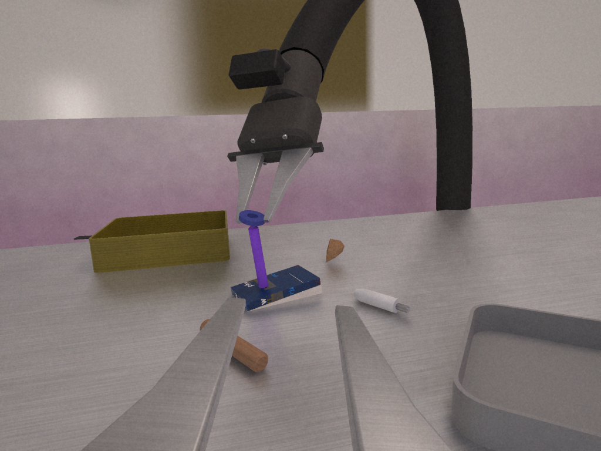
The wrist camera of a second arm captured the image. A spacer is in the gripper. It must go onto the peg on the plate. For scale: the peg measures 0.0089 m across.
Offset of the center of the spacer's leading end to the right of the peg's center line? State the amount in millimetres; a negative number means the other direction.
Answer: 0

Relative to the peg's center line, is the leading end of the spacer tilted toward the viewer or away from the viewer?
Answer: away

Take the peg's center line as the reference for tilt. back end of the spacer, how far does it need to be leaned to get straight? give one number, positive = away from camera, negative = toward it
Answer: +12°

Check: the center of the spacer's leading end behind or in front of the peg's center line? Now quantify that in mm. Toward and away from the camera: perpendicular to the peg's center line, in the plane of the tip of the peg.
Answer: Unclear from this view: probably between 4 mm in front and 10 mm behind. A closer look or another angle would help.

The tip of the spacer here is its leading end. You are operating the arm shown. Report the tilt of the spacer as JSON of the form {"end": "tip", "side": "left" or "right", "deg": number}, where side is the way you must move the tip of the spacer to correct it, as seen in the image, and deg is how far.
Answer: {"end": "tip", "side": "right", "deg": 18}

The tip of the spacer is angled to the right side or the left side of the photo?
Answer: It is angled to the left side.
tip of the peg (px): (252, 226)
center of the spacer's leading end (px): (251, 220)
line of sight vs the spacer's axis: 65°
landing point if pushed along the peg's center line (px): (252, 226)
